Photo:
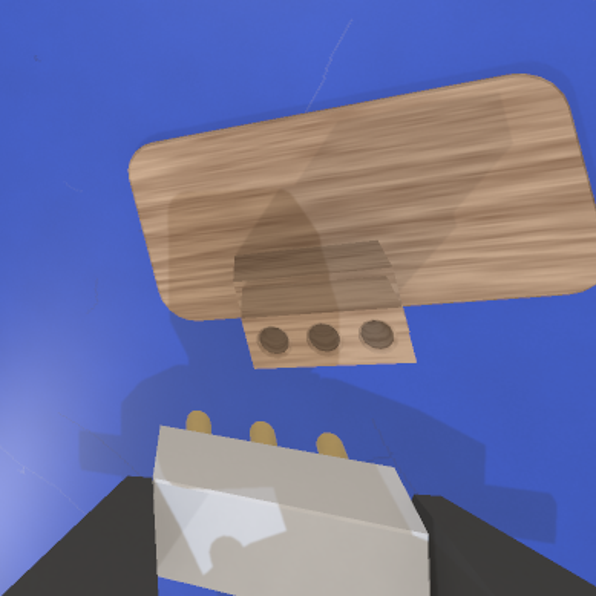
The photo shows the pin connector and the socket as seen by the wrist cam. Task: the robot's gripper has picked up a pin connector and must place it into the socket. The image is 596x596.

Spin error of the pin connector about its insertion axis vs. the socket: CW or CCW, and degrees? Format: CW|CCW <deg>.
CW 15
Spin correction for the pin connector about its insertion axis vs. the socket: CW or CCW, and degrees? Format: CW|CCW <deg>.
CCW 15
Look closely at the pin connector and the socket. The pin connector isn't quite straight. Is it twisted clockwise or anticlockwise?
clockwise
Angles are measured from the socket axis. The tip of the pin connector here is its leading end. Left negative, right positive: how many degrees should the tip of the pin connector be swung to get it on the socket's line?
6°
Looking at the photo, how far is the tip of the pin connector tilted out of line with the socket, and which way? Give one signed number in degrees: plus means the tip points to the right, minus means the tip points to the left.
-6°
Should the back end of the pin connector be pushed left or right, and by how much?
Left, 6°
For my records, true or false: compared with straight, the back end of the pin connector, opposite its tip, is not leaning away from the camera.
True
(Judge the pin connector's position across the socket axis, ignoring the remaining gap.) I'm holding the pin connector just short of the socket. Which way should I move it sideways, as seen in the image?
Right.
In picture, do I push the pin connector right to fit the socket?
Yes
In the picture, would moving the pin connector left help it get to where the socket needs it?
No
